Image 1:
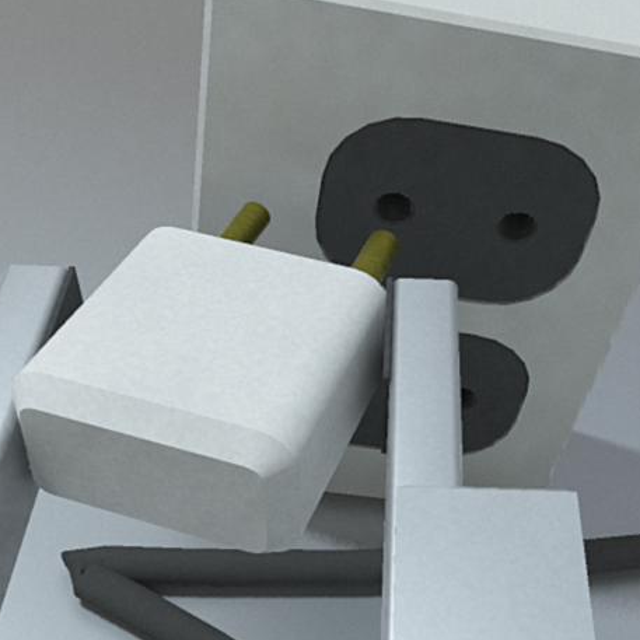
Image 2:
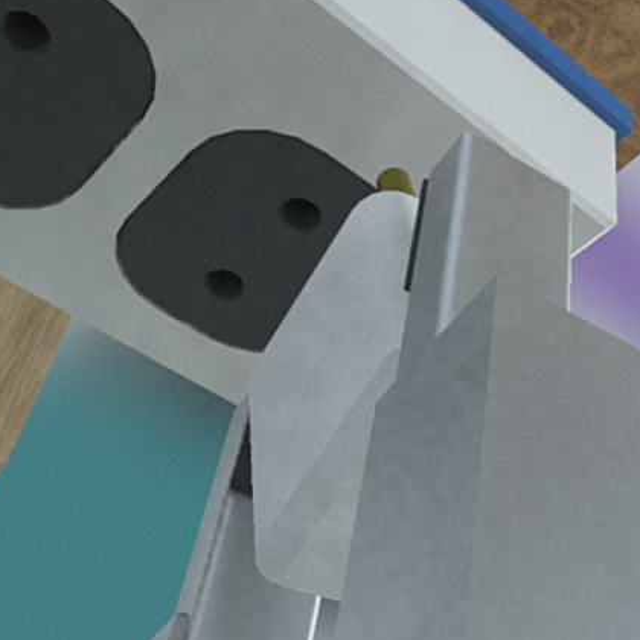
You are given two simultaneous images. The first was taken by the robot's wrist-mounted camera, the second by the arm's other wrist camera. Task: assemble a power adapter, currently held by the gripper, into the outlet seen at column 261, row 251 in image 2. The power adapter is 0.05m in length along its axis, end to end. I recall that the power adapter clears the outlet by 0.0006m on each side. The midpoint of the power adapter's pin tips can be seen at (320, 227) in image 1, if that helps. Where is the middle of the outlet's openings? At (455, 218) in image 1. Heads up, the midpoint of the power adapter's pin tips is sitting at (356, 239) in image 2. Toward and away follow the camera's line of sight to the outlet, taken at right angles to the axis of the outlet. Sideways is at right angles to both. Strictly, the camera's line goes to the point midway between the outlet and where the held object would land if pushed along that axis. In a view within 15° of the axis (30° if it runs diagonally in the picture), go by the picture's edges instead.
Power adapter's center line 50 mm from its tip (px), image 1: (145, 478)
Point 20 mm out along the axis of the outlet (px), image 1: (458, 310)
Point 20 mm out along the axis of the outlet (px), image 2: (230, 352)
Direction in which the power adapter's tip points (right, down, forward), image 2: [-0.26, -0.54, 0.80]
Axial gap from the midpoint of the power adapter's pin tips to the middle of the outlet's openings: 10.9 mm
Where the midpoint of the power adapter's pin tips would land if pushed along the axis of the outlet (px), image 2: (367, 186)
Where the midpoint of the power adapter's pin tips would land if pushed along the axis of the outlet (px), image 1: (326, 179)
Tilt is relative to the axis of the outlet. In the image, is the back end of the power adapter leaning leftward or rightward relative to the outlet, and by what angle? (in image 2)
Rightward, 11°
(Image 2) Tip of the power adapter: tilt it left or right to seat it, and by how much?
Right by 11°
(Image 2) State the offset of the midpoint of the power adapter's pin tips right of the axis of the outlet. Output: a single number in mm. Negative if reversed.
11.7
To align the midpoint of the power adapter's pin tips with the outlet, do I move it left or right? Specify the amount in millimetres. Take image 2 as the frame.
Left, 11.7 mm
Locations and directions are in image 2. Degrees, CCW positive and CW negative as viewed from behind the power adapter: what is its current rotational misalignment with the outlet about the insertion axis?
8°
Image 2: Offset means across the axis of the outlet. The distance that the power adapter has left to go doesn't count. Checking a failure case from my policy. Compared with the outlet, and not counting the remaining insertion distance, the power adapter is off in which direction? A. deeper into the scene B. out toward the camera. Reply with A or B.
B
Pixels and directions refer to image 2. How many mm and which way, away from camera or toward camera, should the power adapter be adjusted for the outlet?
16.9 mm away from the camera.
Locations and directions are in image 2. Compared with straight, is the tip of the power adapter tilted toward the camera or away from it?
The tip is tilted 15° away from the camera.
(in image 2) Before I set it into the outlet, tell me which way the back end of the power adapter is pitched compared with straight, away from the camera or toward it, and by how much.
Toward the camera by 15°
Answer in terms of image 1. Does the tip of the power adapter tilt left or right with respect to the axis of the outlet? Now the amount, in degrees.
Right, 17°
